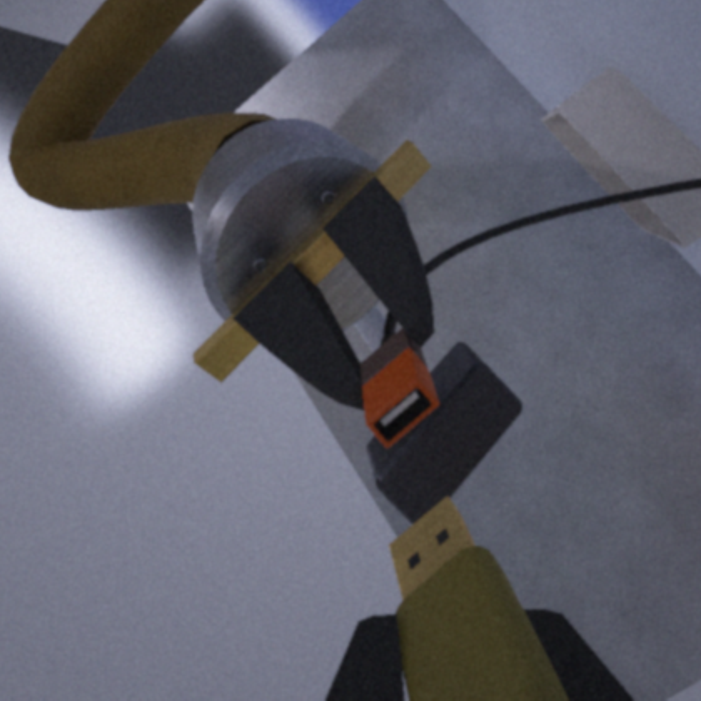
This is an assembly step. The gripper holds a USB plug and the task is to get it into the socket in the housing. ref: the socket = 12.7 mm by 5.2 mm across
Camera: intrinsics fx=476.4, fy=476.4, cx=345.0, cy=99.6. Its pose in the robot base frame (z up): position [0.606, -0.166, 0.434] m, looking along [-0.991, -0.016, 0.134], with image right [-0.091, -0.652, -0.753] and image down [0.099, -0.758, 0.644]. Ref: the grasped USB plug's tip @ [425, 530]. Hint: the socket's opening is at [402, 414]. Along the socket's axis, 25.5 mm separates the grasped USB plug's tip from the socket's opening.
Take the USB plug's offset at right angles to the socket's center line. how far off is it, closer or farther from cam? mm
farther, 1.7 mm
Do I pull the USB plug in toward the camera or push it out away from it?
Pull it in toward the camera, 1.7 mm.
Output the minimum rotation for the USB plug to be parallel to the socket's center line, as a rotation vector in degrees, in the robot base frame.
[0, -8, 0]
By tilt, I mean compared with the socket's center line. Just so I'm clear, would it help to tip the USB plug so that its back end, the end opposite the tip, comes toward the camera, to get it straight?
No
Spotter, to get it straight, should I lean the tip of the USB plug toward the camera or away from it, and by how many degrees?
Toward the camera, 4°
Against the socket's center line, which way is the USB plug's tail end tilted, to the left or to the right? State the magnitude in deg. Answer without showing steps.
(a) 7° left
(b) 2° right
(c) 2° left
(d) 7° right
d
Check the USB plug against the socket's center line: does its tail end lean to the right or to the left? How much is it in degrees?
7° right
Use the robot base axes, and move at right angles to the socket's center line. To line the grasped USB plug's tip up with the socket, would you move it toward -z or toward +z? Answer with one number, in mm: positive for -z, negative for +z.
0.9
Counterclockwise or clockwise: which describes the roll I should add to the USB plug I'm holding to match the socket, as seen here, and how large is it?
Counterclockwise, 7°.
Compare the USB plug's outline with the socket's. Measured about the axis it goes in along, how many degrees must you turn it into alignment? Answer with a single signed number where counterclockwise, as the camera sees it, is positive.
+7 degrees
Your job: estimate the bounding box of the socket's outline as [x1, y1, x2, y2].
[372, 386, 433, 442]
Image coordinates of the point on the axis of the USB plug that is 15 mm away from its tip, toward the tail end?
[458, 623]
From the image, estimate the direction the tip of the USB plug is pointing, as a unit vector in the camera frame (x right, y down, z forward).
[-0.12, 0.08, 0.99]
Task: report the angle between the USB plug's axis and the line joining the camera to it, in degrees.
40
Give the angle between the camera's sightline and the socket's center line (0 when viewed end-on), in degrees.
34
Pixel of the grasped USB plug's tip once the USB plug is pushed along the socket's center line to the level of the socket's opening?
[403, 422]
